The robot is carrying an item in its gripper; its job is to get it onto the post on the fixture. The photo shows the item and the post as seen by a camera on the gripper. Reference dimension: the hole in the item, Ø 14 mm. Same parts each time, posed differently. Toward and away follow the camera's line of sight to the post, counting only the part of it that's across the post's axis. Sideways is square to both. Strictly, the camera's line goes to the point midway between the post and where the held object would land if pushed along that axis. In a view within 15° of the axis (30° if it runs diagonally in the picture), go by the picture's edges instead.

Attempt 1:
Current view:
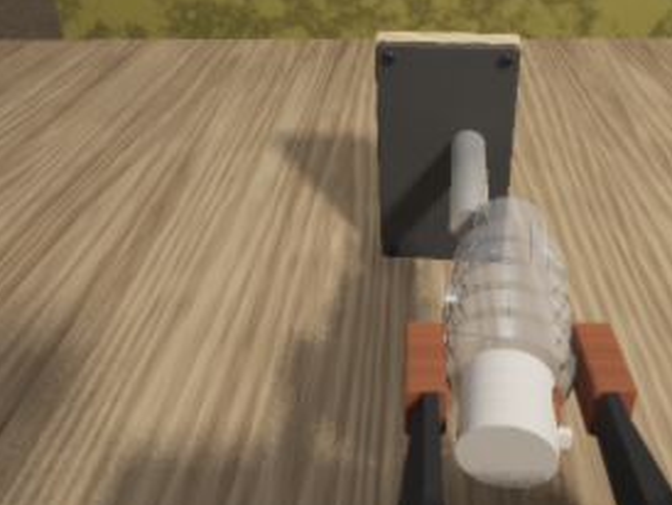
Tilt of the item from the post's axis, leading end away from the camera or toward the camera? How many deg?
toward, 2°

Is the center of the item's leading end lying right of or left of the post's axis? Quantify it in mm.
right, 13 mm

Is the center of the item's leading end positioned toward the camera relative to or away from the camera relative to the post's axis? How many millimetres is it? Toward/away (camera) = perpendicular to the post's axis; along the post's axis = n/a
toward, 1 mm

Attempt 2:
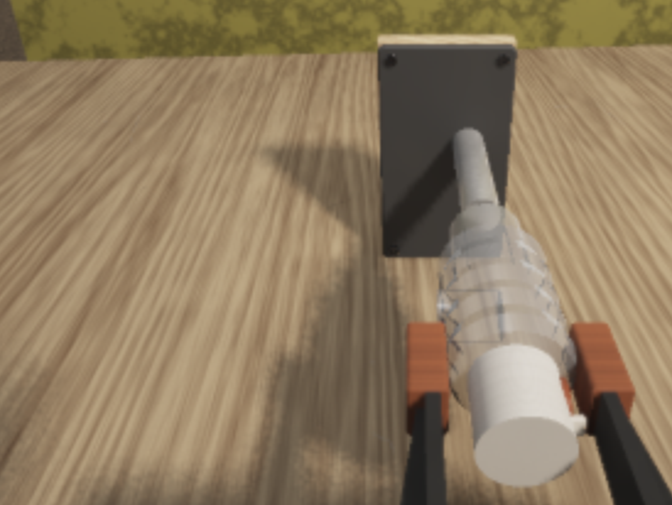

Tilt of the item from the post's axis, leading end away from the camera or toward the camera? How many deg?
0°

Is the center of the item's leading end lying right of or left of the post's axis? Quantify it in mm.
0 mm

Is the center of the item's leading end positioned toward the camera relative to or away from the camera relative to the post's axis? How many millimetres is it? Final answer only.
0 mm

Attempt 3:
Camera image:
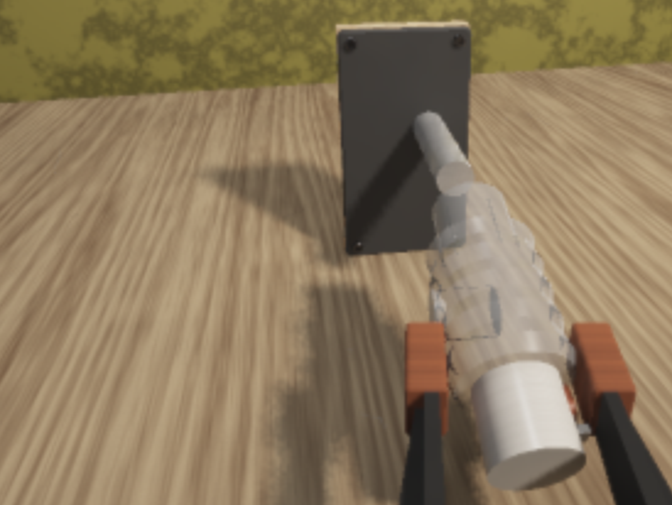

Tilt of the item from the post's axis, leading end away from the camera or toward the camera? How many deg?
toward, 17°

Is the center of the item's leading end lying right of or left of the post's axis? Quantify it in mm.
left, 1 mm

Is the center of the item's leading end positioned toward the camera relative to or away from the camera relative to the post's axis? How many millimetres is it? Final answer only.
away, 1 mm

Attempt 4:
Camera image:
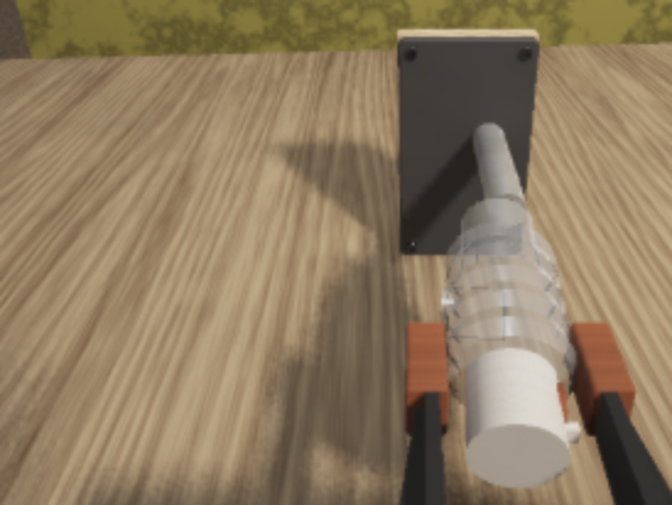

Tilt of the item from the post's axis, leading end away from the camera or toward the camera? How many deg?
toward, 2°

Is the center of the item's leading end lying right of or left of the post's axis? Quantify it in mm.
left, 5 mm

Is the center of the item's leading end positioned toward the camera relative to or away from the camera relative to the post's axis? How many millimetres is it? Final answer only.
0 mm

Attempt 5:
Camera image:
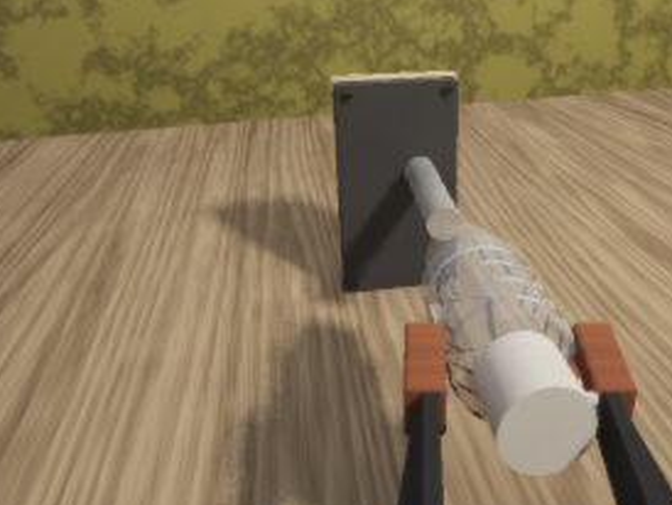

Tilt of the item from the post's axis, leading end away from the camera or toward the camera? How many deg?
away, 2°

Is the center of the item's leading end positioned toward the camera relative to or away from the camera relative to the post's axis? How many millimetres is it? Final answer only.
toward, 2 mm

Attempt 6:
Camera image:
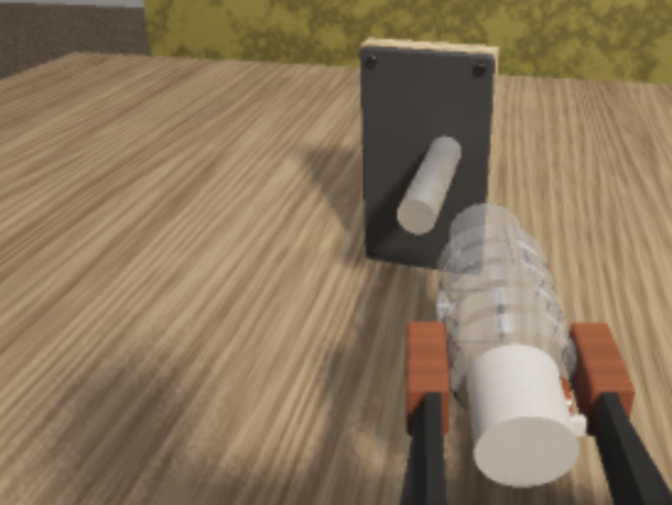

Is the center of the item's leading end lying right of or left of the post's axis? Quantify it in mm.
right, 23 mm

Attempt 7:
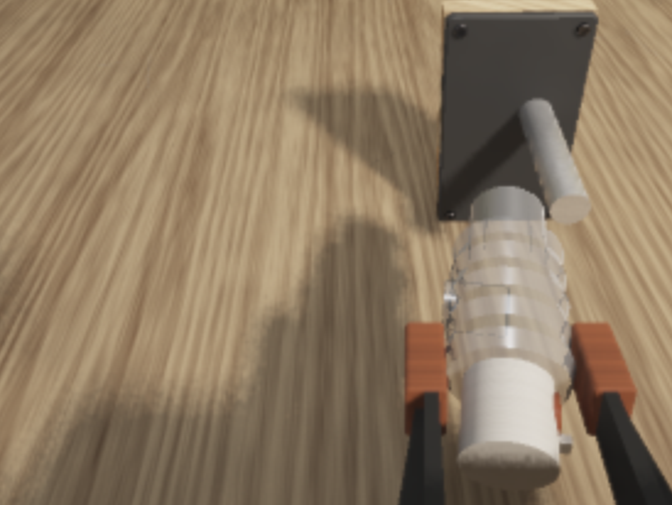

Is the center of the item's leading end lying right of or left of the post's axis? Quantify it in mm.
left, 19 mm

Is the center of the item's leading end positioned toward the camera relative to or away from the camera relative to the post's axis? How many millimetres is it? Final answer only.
toward, 8 mm

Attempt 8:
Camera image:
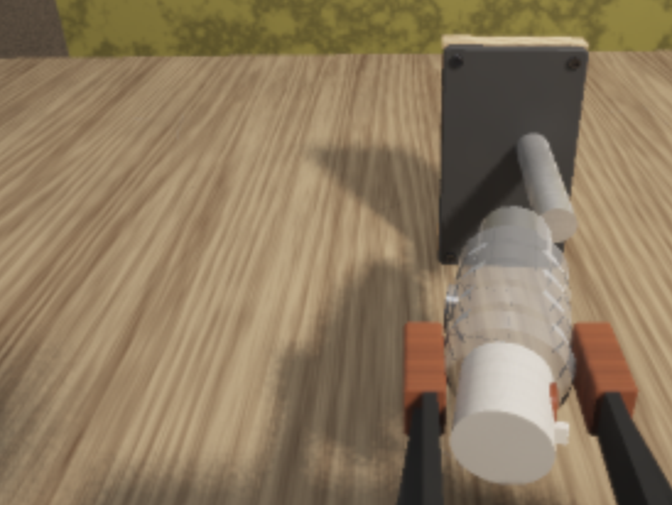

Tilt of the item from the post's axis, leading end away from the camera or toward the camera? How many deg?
away, 3°

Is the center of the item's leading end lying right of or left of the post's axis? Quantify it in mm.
left, 14 mm
